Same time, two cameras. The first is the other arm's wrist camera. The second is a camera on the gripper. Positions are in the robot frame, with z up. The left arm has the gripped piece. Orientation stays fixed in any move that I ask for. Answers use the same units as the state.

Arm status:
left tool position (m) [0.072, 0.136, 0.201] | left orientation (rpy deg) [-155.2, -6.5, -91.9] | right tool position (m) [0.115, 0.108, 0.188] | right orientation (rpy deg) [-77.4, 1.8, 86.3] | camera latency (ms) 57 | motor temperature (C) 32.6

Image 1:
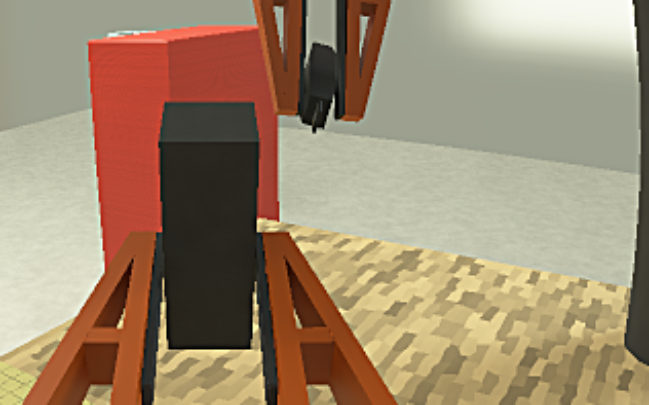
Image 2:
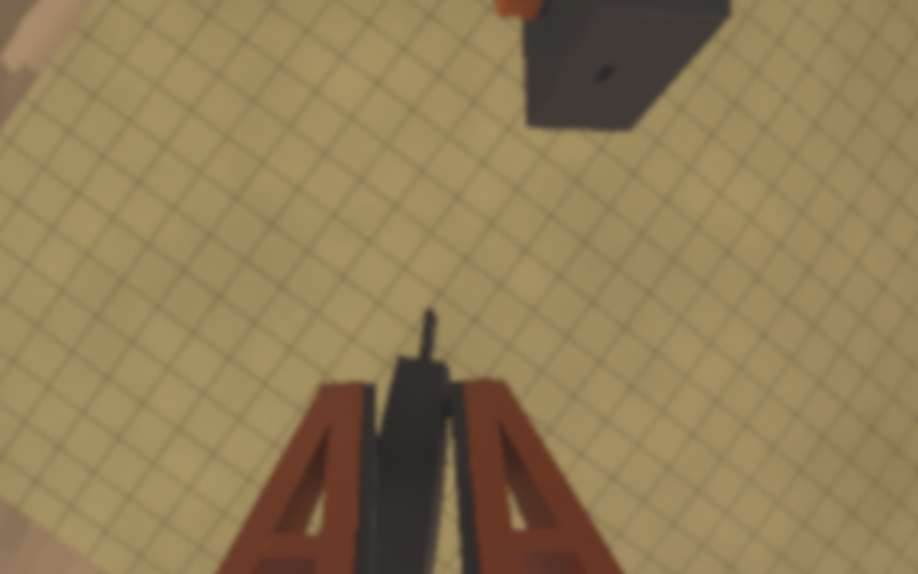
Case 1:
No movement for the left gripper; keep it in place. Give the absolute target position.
[0.072, 0.136, 0.201]
